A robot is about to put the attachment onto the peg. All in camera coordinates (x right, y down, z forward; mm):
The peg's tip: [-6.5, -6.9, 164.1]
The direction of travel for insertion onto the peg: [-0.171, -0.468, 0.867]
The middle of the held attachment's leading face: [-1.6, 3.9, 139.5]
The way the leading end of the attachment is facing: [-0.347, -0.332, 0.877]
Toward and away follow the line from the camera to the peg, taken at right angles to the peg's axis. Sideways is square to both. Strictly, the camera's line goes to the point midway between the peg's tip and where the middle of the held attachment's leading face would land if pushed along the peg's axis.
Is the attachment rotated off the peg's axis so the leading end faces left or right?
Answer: left
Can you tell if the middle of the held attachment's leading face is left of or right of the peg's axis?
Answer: right
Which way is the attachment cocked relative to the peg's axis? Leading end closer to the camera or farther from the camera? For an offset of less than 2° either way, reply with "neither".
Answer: farther
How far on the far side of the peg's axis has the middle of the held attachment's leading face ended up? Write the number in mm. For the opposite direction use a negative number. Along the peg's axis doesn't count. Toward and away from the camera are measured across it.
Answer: -2
